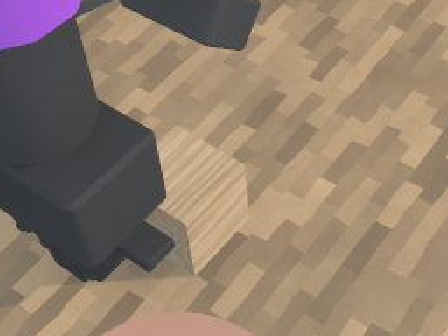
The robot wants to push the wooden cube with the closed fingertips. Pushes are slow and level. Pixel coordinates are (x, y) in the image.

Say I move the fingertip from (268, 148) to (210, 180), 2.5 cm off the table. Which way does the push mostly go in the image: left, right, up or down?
left

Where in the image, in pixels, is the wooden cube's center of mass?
(185, 200)

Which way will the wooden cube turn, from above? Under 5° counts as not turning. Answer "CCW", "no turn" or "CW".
no turn
